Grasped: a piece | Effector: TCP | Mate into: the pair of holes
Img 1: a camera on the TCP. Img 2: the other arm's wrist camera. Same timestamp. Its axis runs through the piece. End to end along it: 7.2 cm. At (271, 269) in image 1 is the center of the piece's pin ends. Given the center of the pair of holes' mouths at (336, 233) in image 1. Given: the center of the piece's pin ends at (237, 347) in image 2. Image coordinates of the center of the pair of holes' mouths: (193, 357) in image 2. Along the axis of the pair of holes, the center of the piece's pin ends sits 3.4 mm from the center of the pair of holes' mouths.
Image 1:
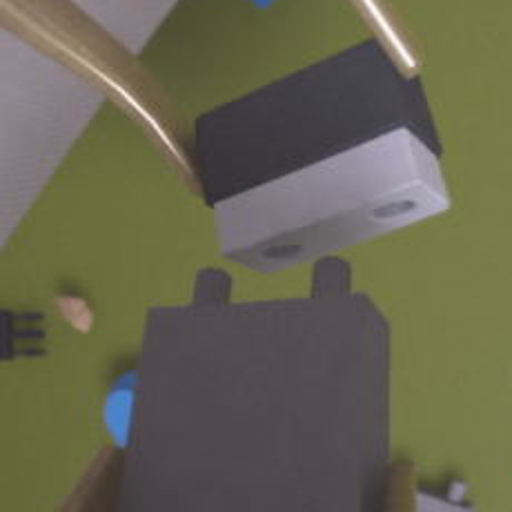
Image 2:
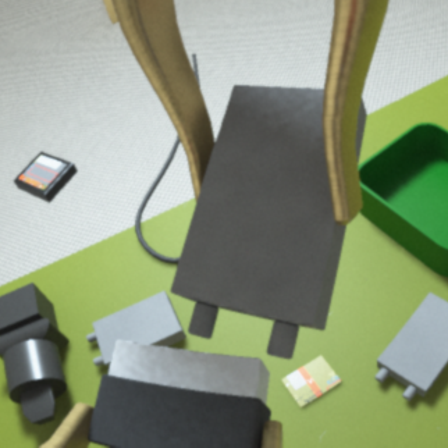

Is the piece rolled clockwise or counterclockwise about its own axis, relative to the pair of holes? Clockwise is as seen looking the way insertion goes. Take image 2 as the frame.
Clockwise

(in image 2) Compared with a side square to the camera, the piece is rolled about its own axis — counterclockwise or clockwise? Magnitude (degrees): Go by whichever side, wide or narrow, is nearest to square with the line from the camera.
Clockwise, 21.9 degrees

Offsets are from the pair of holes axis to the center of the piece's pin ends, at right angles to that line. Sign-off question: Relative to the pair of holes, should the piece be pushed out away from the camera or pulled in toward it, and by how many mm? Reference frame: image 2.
Out away from the camera, 6.3 mm

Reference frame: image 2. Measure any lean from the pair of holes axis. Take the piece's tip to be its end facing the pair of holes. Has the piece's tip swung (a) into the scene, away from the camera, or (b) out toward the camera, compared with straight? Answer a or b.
a

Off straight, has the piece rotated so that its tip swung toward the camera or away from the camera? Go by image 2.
Away from the camera

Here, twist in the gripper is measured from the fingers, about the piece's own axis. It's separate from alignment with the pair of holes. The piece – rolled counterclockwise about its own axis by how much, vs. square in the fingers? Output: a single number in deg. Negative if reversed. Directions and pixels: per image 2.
13.6

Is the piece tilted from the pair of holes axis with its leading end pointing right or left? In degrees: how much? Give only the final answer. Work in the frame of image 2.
Left, 5.0 degrees

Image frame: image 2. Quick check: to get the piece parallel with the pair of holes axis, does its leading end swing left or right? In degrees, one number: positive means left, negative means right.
-5.0
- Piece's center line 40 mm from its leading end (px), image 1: (251, 498)
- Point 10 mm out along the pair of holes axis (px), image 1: (349, 287)
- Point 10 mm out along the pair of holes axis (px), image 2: (200, 322)
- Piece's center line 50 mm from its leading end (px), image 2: (283, 166)
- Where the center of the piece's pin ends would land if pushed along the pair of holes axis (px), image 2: (235, 359)
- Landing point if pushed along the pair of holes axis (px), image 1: (268, 251)

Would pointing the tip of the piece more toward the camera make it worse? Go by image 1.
No

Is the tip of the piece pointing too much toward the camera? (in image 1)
No
